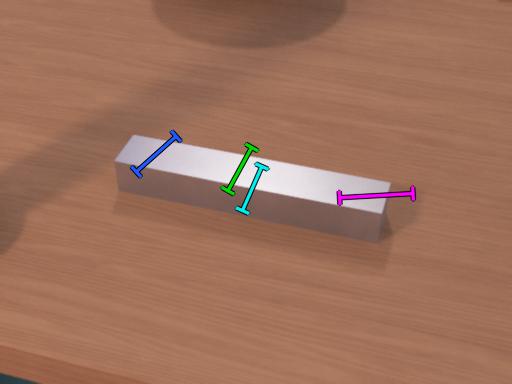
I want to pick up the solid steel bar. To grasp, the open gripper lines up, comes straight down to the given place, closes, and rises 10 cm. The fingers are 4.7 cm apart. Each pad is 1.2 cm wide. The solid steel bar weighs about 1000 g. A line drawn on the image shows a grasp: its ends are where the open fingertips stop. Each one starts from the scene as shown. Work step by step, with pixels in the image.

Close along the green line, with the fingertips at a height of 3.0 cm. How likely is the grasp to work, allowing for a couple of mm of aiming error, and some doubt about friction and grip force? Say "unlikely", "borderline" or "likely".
Open fingertips: (227, 190) and (251, 147)
Way in: clear.
Between the pads: nothing. They close 0.5 cm short of it.
Answer: unlikely

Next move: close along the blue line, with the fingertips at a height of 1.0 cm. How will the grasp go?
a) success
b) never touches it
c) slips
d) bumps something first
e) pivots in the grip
Open fingertips: (136, 171) and (176, 136)
Way in: a finger hits the solid steel bar at (139, 158).
Answer: d

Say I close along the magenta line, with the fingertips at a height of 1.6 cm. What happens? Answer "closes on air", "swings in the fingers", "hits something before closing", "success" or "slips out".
Open fingertips: (339, 197) and (413, 193)
Way in: a finger hits the solid steel bar at (339, 192).
Answer: hits something before closing
